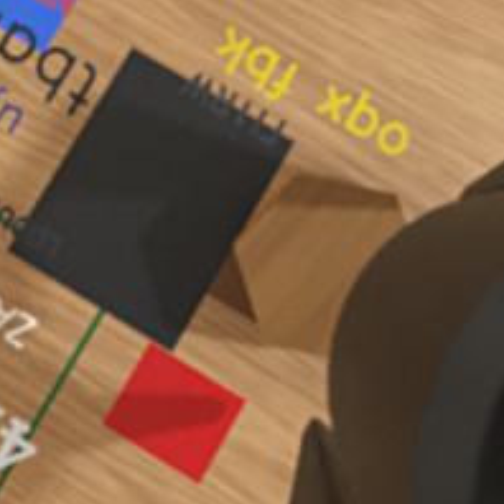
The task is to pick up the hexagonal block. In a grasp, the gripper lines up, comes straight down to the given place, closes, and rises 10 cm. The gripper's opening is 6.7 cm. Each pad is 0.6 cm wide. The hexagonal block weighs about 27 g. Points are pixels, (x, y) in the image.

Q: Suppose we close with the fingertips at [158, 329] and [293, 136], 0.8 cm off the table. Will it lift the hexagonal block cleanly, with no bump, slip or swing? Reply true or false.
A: false
